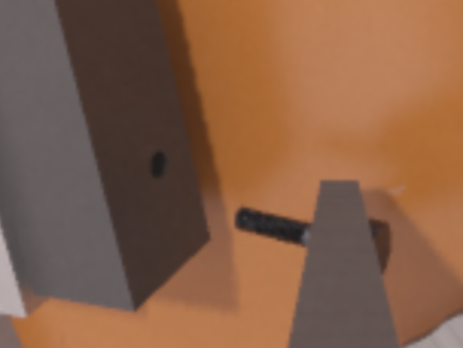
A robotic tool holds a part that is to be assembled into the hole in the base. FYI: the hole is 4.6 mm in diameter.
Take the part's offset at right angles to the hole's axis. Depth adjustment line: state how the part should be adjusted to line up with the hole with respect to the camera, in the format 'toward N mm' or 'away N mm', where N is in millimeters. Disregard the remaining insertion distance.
toward 5.4 mm
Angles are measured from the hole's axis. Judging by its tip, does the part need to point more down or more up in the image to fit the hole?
down
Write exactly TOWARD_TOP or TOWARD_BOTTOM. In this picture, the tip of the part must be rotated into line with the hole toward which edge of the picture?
TOWARD_BOTTOM
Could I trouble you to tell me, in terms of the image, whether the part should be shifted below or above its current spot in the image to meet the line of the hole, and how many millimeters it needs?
Above, 7.5 mm
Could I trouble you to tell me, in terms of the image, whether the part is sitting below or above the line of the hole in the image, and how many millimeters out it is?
Below, 7.5 mm
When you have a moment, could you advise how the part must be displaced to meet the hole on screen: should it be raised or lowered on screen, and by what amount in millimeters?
Raised, 7.5 mm
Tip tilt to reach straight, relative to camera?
6° away from the camera.
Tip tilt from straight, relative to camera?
6° toward the camera.
